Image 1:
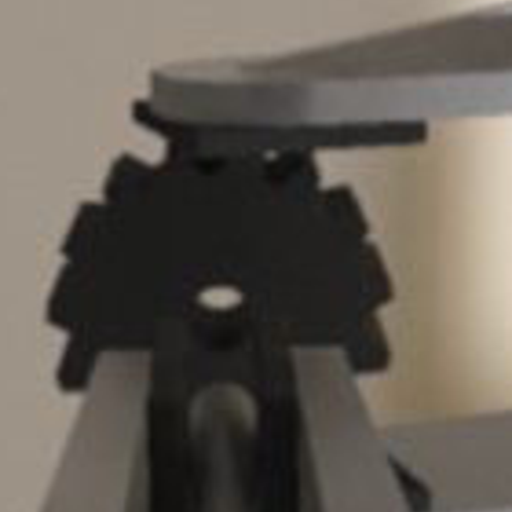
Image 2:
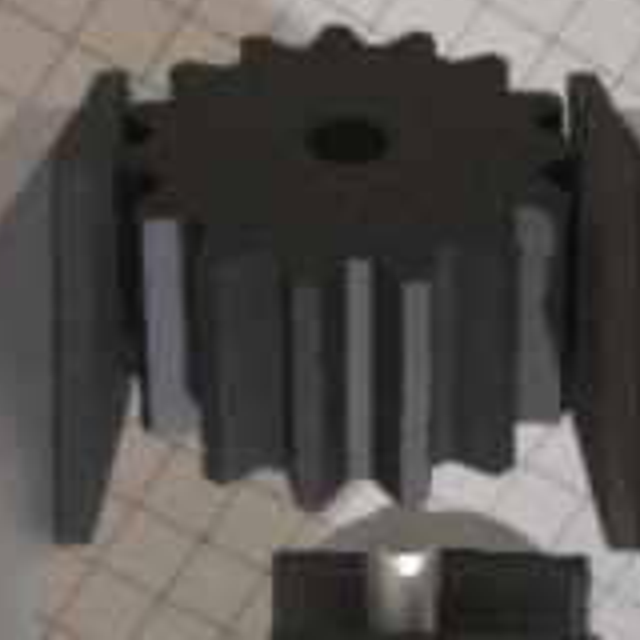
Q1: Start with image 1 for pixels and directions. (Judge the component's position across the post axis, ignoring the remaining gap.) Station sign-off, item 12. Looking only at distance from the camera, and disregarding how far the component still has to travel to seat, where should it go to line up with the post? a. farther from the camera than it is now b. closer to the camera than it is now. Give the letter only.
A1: a
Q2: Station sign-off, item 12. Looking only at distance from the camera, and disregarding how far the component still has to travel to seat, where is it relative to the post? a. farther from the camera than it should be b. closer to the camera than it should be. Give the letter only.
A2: b
